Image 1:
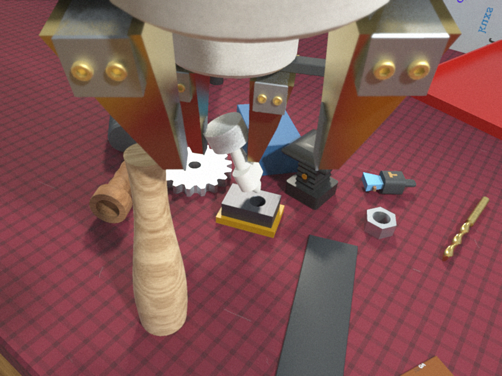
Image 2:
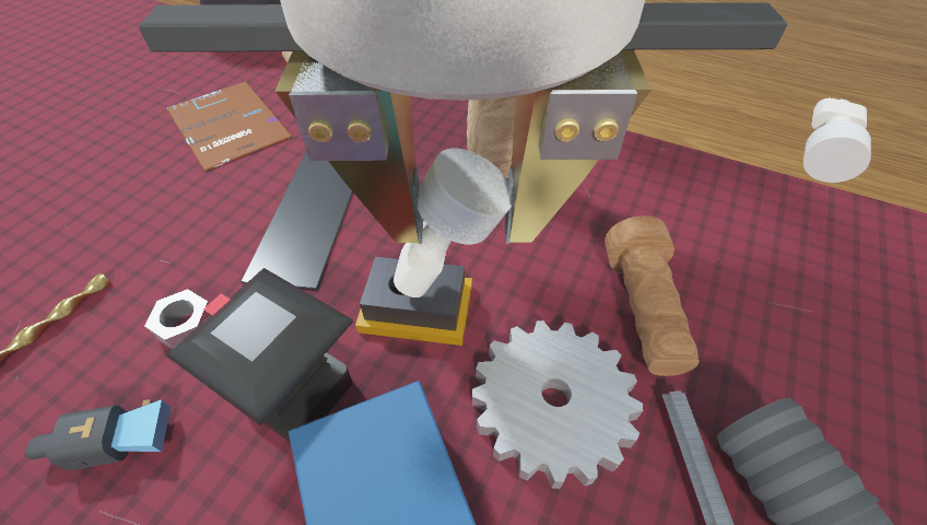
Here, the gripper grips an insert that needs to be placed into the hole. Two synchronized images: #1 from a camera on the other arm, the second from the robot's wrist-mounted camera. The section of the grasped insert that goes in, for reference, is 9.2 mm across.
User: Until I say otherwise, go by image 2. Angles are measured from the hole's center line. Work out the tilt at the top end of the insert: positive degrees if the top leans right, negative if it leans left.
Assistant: +27°

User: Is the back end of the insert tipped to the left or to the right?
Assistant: right

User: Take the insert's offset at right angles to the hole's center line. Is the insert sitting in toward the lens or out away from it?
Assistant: in
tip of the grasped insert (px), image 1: x=257, y=191
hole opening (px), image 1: x=257, y=201
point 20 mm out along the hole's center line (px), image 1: x=259, y=177
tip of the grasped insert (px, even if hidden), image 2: x=403, y=285
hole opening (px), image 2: x=403, y=282
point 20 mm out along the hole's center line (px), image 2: x=397, y=248
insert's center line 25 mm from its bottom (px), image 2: x=431, y=243
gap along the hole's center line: 5 mm
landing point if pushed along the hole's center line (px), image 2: x=404, y=292
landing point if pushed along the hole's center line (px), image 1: x=257, y=196
